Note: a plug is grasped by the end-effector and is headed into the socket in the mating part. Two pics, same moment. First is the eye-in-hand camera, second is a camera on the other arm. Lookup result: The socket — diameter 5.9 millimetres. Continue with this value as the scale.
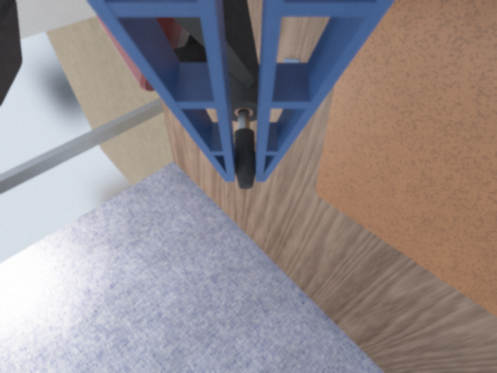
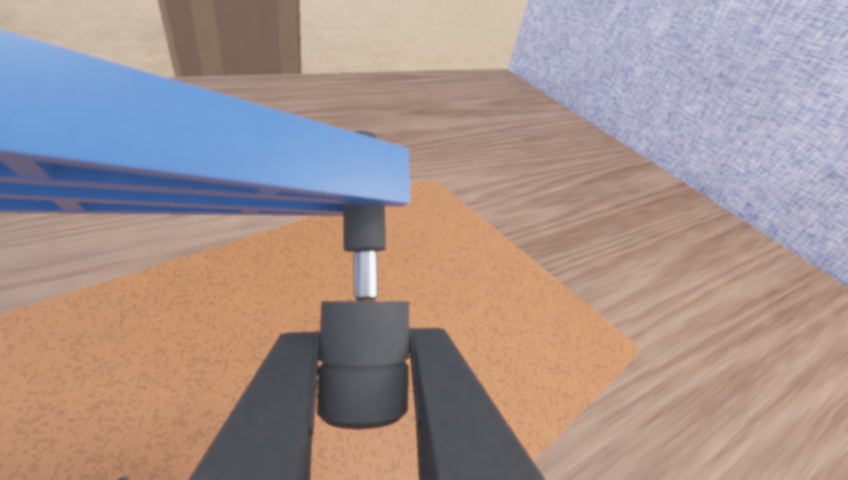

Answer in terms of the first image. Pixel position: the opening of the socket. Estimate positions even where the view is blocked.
(243, 112)
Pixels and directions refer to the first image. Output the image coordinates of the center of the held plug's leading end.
(243, 112)
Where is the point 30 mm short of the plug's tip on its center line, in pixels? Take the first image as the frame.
(245, 171)
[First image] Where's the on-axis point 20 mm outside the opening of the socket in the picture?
(243, 150)
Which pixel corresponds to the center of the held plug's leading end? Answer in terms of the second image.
(365, 300)
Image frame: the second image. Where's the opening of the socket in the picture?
(365, 301)
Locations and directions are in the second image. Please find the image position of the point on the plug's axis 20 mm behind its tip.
(364, 210)
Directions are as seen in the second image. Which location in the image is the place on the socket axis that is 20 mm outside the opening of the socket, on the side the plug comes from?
(368, 210)
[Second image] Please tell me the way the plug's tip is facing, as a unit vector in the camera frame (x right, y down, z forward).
[0.04, 0.99, -0.14]
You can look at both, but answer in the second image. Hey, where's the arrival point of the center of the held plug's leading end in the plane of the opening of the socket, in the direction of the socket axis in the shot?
(365, 301)
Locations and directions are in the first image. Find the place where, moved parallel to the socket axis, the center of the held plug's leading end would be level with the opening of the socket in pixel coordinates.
(243, 112)
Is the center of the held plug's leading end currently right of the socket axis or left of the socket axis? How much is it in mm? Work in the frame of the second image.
0.0 mm
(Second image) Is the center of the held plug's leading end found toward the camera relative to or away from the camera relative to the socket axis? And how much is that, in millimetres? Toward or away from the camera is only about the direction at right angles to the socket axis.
0.0 mm
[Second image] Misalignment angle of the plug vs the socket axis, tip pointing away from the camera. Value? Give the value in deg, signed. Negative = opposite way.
-1
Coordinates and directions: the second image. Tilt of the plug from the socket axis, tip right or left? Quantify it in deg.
right, 3°
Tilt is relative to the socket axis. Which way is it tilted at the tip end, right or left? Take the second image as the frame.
right
